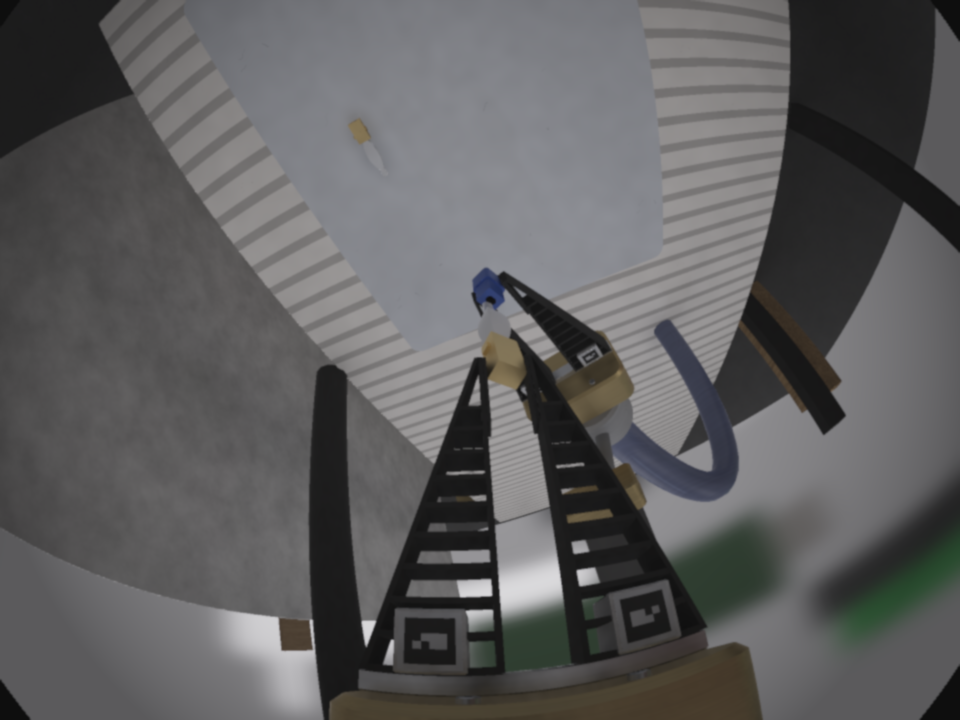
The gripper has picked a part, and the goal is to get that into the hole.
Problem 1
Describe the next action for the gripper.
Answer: Swing the part's rear end 3° left and 9° away from the camera, pivoting on its tip. Roll it 16° clockwise, as seen from its rear end. Shift the part 2 mm right and 2 mm towards the camera. Then slide it straight in.

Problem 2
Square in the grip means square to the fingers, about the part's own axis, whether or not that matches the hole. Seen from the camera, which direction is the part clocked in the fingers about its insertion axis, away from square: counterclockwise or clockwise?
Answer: clockwise

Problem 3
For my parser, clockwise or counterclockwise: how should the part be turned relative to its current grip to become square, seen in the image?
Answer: counterclockwise
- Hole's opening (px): x=490, y=300
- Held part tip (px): x=487, y=305
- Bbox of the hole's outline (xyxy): [485, 295, 496, 304]
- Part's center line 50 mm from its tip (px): x=500, y=349
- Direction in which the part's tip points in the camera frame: [-0.08, -0.50, 0.86]
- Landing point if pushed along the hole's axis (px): x=487, y=303
